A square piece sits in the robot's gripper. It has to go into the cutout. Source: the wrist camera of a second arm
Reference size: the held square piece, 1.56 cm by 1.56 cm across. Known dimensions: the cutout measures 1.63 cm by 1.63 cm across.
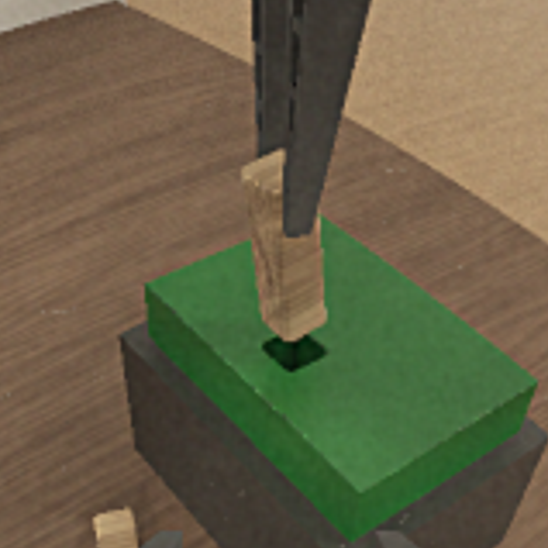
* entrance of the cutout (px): (294, 347)
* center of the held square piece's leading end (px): (293, 319)
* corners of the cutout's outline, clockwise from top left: (258, 343), (297, 324), (330, 352), (289, 372)
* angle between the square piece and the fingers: 10.6°
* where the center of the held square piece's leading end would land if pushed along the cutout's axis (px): (291, 344)
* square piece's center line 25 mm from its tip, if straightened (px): (298, 255)

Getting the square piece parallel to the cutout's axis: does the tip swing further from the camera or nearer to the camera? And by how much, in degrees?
5.9° nearer

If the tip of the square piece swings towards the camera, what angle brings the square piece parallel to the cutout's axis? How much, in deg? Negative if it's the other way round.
+5.9

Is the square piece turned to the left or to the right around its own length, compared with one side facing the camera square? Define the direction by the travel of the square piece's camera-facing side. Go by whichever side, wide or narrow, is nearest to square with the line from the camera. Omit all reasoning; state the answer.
right

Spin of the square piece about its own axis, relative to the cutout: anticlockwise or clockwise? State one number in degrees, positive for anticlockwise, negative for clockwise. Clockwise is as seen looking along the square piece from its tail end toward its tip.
-2.3

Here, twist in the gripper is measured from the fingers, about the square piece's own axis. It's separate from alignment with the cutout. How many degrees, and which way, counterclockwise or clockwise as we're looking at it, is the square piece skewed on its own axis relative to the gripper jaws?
18.3 degrees counterclockwise

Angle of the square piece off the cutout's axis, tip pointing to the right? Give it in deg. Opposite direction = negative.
+6.7

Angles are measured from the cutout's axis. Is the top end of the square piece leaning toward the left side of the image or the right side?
Left side
